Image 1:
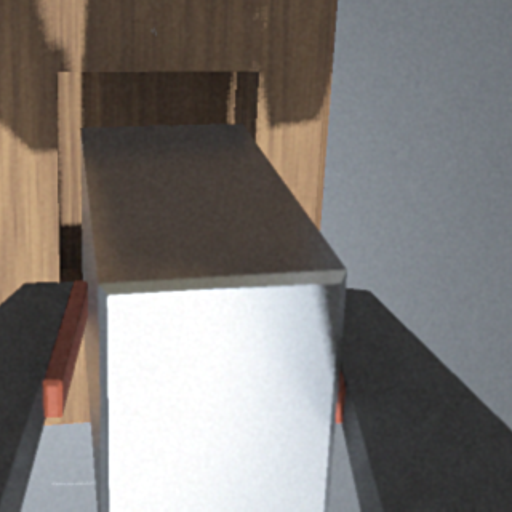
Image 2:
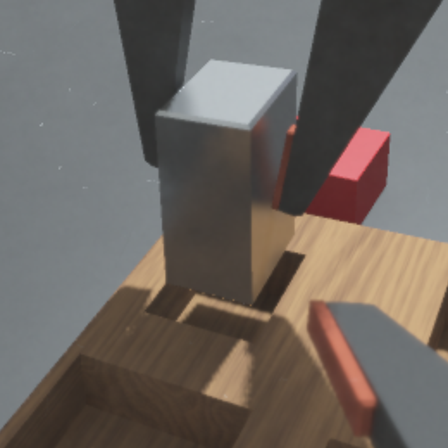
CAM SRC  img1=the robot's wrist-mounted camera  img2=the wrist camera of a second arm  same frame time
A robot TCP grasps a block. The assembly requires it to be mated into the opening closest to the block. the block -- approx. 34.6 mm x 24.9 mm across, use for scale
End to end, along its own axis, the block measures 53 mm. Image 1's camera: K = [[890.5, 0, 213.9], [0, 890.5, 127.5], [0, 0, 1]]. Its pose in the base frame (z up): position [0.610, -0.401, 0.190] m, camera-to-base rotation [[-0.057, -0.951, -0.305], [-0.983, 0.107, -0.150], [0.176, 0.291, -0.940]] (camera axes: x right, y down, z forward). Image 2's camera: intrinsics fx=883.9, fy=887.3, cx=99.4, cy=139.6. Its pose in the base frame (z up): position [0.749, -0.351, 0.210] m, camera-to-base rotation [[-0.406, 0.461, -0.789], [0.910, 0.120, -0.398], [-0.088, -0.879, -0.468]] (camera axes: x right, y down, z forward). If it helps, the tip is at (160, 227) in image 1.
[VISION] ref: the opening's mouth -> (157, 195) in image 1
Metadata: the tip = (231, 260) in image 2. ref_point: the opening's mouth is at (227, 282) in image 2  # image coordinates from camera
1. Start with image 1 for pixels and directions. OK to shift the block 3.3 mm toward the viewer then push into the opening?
Yes. It's already straight, so go ahead.
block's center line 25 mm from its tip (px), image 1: (183, 302)
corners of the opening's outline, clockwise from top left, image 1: (55, 72), (259, 71), (247, 305), (59, 315)
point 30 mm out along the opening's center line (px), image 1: (183, 278)
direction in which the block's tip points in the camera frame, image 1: [-0.18, -0.29, 0.94]
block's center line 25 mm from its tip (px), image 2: (230, 184)
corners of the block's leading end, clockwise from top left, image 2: (216, 222), (289, 238), (250, 305), (170, 284)
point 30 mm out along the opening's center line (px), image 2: (225, 191)
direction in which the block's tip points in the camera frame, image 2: [0.09, 0.88, 0.47]
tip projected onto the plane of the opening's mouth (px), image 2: (232, 275)
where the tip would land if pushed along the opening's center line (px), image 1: (157, 215)
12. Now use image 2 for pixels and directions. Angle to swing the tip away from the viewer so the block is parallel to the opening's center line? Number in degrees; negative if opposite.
0
